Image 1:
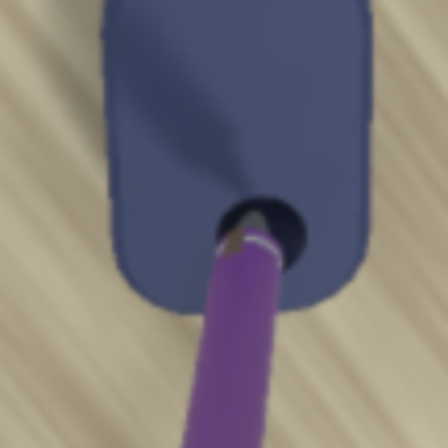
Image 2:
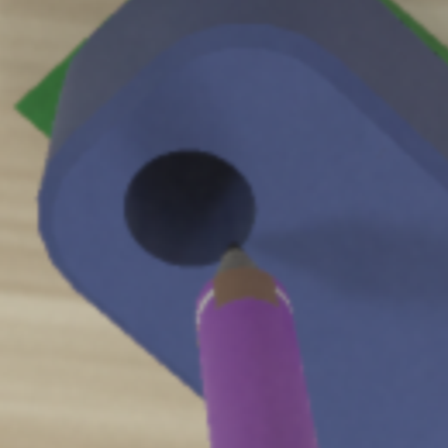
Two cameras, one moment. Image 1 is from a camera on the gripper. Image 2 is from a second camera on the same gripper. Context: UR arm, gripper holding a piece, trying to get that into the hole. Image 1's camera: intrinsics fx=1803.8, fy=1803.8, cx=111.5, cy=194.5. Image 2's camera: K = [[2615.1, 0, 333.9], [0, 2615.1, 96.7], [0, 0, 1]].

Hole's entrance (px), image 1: [261, 237]
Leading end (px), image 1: [255, 208]
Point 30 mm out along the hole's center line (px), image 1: [279, 348]
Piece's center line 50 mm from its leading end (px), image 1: [228, 405]
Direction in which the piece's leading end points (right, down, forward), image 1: [0.13, -0.42, 0.90]
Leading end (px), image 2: [233, 245]
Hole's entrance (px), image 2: [189, 209]
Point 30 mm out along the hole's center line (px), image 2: [171, 374]
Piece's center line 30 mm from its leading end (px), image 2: [254, 387]
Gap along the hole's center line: 1.5 mm
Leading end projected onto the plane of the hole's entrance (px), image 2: [234, 238]
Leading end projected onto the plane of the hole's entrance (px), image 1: [255, 203]

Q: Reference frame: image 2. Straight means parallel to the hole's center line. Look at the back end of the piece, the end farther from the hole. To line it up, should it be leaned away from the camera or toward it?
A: Away

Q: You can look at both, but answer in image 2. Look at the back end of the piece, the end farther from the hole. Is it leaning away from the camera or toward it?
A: Toward it

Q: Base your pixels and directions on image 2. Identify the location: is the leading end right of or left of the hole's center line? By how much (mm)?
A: Right, 4.4 mm

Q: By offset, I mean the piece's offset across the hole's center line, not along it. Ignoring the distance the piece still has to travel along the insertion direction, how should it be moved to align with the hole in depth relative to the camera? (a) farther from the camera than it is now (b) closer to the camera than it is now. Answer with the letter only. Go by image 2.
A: b

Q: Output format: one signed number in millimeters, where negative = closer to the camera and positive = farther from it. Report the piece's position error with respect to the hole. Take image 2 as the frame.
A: 2.7

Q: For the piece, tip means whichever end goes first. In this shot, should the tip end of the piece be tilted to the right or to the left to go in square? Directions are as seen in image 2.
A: It should be tilted to the right.
